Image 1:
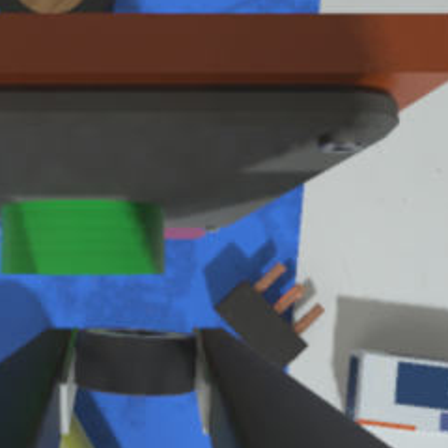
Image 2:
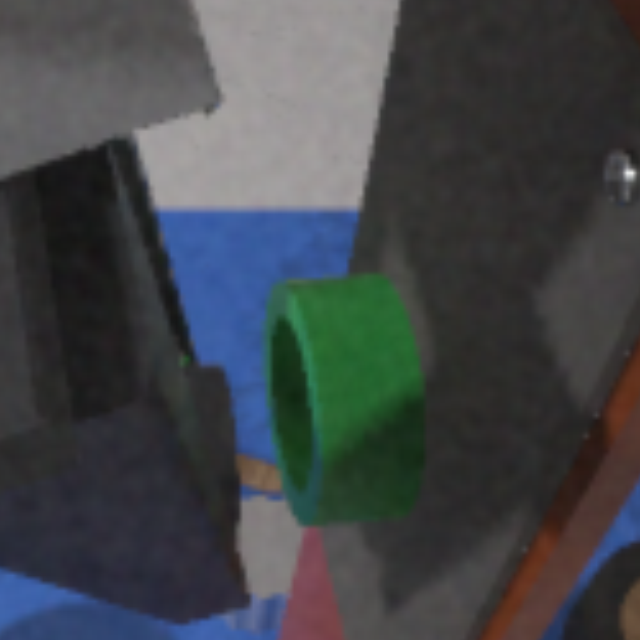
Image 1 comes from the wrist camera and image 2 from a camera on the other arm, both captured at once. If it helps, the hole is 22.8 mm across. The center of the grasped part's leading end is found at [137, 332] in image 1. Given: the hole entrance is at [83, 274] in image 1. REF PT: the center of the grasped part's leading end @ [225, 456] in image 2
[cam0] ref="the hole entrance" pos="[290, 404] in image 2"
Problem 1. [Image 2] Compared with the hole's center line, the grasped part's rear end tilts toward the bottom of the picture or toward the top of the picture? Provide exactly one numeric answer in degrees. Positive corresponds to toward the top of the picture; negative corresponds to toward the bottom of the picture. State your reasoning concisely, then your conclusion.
Leading end at [225, 456]
10 mm back along its center line: [141, 462]
If it were straight, that would be at [142, 466]
The difference has a component of 3.8 px toward the top of the picture
At about 8.48 px/mm, that's 3.8 / 8.48 = 0.4 mm
Its rear end leans asin(0.4 / 10) = 2° that way, so its leading end points toward the bottom of the picture
Final answer: 2
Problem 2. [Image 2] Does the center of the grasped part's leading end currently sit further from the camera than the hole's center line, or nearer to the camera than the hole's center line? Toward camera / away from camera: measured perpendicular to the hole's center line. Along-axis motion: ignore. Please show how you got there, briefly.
Image 2: leading end at [225, 456], hole at [290, 404]
Image 1: leading end at [137, 332], hole at [83, 274]
Let g be the gap along the axis, d the offset away from image 2's camera, and s the offset downward in image 2
s ≈ 5.6 mm
In image 2 it looks 8.3 mm out along the axis: 0.98 g + 0.21 d = 8.3
In image 1 it looks 10.0 mm across the axis (right is positive): -0.5 d + 0.87 s = 10.0
Solving: g = 10.7 mm, d = -10.3 mm
Final answer: nearer
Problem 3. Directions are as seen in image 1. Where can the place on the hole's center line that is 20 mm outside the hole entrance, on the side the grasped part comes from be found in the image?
[82, 380]
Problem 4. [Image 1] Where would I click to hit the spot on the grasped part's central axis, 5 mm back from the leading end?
[135, 360]
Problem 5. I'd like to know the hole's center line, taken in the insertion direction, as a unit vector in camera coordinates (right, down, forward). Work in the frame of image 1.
[0.00, -0.99, 0.10]
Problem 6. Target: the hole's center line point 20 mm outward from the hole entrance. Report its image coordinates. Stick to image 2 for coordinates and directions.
[134, 420]
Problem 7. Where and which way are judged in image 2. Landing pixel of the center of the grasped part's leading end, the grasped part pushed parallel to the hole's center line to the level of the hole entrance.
[313, 447]
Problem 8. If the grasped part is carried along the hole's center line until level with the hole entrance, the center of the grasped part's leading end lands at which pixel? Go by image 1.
[137, 274]
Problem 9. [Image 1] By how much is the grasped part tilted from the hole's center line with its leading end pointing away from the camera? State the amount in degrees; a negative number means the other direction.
0
